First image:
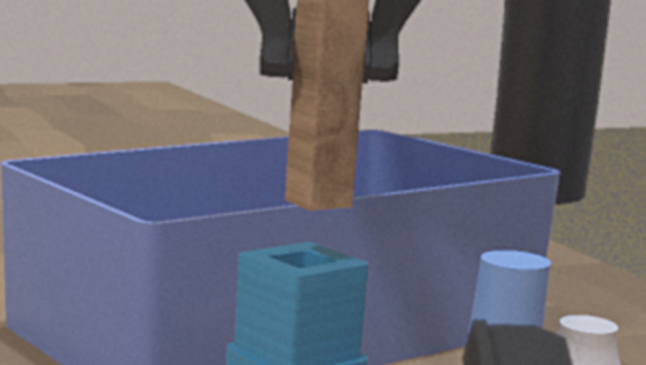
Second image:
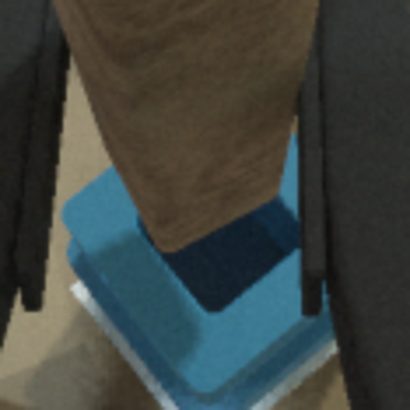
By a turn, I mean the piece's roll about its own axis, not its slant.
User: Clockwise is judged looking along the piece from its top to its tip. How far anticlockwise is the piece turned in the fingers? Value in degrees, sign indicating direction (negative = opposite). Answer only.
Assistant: 29.4
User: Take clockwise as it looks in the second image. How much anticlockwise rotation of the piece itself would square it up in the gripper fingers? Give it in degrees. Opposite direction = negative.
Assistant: -29.4
